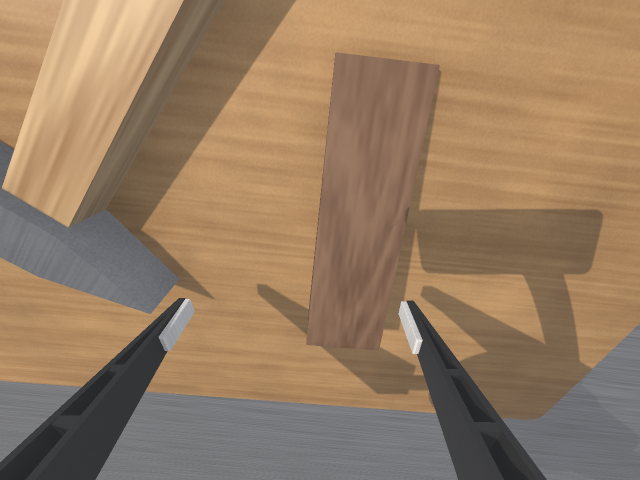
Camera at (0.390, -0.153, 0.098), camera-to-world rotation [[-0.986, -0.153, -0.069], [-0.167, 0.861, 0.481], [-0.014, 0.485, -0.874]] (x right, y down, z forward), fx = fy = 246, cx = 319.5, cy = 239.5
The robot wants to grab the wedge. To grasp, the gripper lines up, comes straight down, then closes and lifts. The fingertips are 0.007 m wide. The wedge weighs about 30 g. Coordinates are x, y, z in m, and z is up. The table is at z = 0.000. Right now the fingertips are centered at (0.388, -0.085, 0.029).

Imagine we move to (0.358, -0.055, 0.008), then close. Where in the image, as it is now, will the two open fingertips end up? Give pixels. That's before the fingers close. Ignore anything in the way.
(275, 326) and (425, 327)

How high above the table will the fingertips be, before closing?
0.008 m

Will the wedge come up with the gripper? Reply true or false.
false
